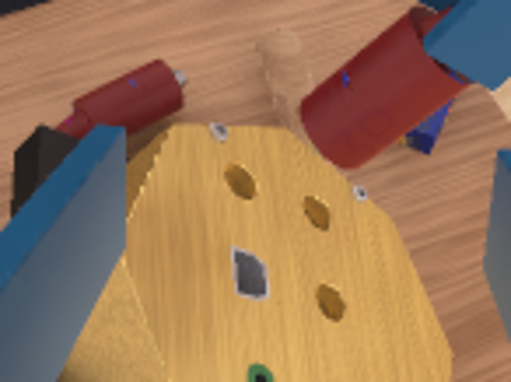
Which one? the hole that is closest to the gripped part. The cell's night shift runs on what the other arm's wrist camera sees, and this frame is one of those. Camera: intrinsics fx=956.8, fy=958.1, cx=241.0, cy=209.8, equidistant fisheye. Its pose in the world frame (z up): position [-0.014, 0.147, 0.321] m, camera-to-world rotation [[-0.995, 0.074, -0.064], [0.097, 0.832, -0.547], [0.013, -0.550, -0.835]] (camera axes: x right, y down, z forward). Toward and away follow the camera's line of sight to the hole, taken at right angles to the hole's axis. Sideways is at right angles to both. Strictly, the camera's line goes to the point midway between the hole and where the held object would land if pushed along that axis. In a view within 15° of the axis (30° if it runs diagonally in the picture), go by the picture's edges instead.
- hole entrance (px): (241, 181)
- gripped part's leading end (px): (315, 145)
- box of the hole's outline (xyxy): [225, 163, 257, 199]
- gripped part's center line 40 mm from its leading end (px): (422, 61)
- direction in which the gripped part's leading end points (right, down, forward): [-0.63, 0.49, 0.60]
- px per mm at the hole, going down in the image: 3.4
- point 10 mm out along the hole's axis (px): (263, 164)
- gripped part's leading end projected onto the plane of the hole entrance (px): (241, 201)
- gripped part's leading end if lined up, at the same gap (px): (314, 125)

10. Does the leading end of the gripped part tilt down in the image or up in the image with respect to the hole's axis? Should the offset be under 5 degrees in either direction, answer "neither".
neither

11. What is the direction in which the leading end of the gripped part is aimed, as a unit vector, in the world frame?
[0.62, 0.02, -0.78]

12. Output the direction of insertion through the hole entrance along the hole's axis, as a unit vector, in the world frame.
[0.63, -0.01, -0.78]

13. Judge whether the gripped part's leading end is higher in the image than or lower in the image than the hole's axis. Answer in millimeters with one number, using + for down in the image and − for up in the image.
5

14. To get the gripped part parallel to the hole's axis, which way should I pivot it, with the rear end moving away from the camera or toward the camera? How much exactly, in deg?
toward, 1 degree

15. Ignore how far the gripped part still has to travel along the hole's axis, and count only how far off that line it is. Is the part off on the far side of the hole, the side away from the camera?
No
